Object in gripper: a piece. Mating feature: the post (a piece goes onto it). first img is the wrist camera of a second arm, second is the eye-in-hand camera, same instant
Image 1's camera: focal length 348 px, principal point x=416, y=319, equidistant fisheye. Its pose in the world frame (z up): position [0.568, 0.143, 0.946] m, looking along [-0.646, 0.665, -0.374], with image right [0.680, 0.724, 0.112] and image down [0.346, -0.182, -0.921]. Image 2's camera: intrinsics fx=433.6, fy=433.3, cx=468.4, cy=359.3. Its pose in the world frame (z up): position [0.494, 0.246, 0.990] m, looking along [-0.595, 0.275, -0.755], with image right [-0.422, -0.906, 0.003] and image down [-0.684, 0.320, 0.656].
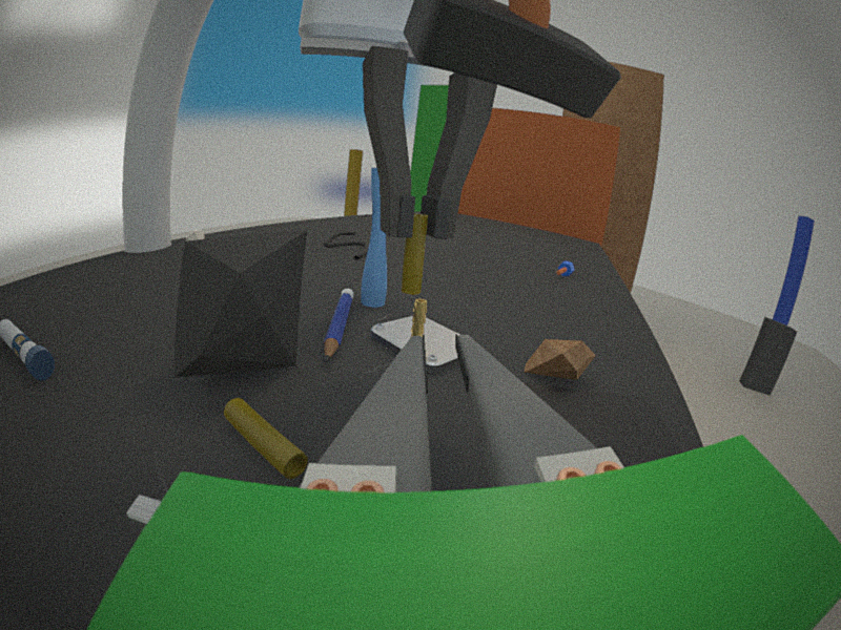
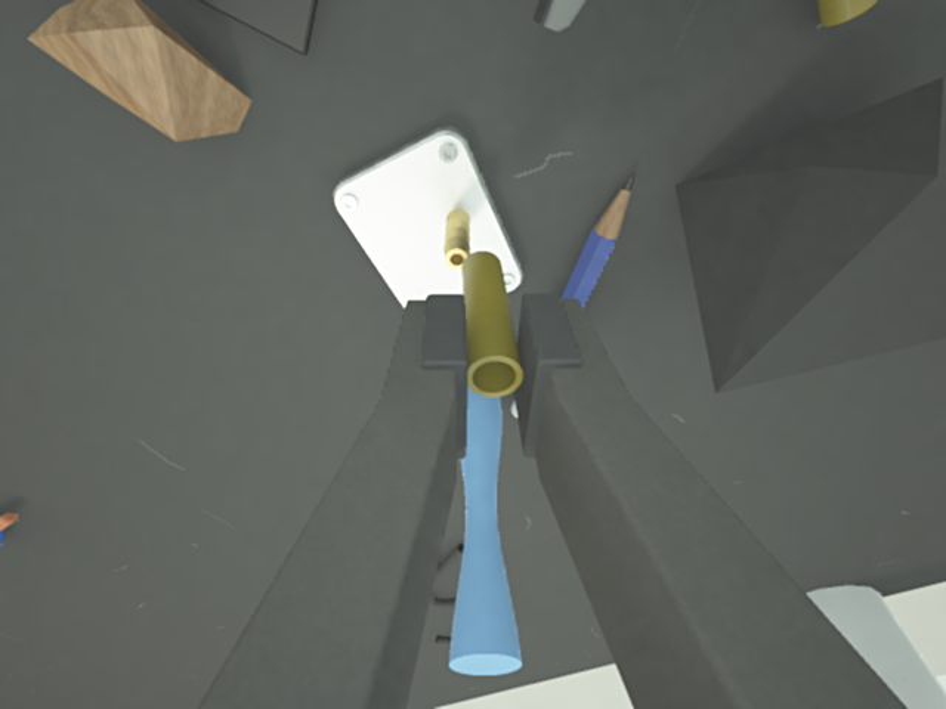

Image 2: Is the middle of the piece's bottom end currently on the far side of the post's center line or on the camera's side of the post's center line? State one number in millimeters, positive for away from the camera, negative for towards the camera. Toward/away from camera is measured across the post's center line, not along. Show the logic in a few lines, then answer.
Image 2: leading end at x=481, y=268, post at x=456, y=259
Image 1: leading end at x=410, y=291, post at x=421, y=300
Let g be the gap along the axis, d the offset away from image 2's camera, and s the offset to the right in image 2
s ≈ 6.6 mm
In image 2 it looks 1.9 mm out along the axis: 0.47 g + 0.88 d - 0.05 s = 1.9
In image 1 it looks 4.1 mm out along the axis: 0.95 g + 0.3 d - 0.12 s = 4.1
Solving: g = 5.2 mm, d = -0.3 mm
=> -0.3
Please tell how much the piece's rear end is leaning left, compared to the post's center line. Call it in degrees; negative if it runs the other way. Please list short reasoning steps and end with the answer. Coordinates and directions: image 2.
Leading end at x=481, y=268
30 mm back along its center line: x=490, y=341
If it were straight, that would be at x=485, y=341
The difference has a component of 4.6 px right
At about 4.87 px/mm, that's 4.6 / 4.87 = 0.9 mm
Its rear end leans asin(0.9 / 30) = 2° that way, so its leading end points left
=> -2
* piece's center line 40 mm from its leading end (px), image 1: x=417, y=216
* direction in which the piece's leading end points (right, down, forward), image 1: [-0.08, 0.92, 0.38]
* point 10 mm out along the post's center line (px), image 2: x=455, y=278
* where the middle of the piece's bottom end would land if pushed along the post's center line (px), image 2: x=481, y=258
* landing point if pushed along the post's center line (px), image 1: x=409, y=301
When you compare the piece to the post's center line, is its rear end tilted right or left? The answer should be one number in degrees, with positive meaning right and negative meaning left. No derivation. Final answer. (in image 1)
-2
